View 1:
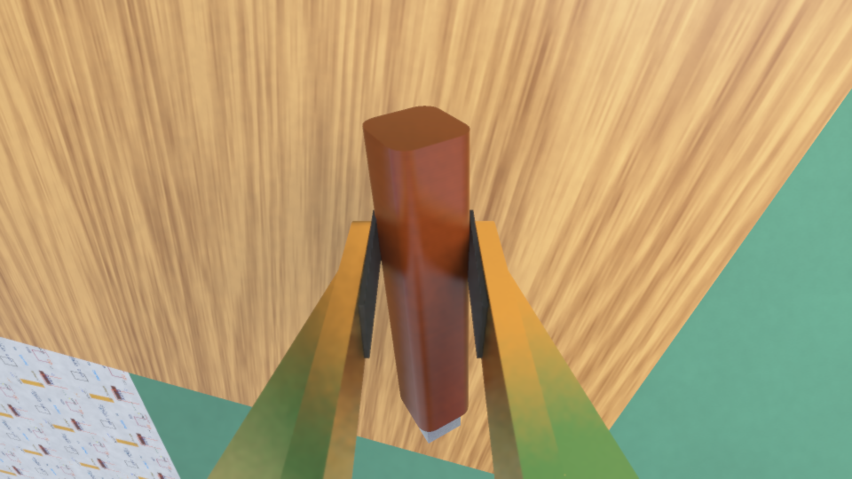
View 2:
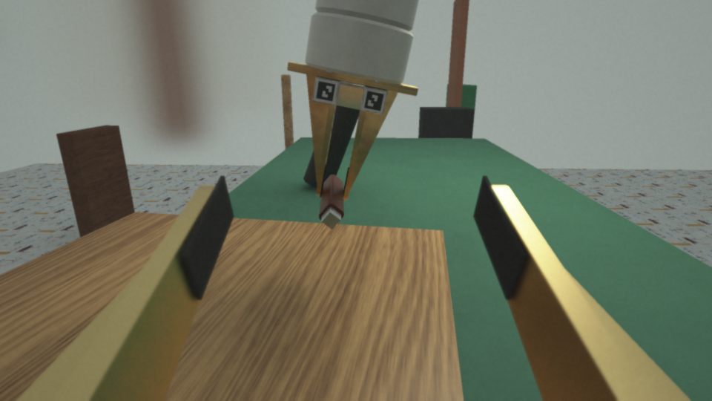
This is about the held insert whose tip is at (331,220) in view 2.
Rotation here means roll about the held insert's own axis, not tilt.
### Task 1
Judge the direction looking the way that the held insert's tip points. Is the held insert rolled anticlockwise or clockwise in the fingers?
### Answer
Anticlockwise

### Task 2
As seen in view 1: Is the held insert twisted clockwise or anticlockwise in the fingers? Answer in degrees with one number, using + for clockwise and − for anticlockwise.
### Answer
-29

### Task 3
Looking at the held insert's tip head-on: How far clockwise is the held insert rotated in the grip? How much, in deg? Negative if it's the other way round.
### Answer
29
